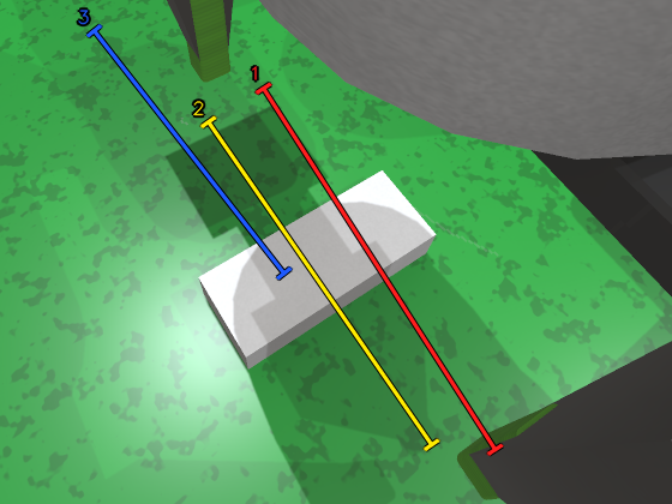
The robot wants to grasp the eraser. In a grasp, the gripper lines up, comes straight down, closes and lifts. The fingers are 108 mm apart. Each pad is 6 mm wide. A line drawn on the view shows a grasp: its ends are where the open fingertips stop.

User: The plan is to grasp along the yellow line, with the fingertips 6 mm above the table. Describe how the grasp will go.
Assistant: It's held firmly, and lifts cleanly.
